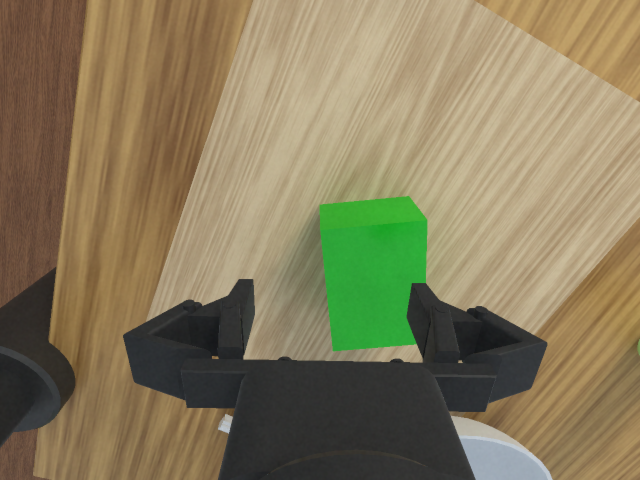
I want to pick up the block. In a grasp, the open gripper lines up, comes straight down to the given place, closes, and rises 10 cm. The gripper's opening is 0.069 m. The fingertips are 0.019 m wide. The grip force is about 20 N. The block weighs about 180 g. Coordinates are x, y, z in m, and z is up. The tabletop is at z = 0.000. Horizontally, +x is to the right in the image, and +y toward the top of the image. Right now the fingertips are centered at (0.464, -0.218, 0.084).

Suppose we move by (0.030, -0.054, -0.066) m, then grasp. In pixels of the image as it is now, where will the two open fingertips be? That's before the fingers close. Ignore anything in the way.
(319, 309) and (422, 311)

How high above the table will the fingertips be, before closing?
0.018 m

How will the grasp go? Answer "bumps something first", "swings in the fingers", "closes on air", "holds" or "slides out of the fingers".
holds

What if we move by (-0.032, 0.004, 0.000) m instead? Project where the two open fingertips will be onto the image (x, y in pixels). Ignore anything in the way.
(180, 290) and (338, 293)

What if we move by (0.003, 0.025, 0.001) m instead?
(257, 248) and (422, 252)
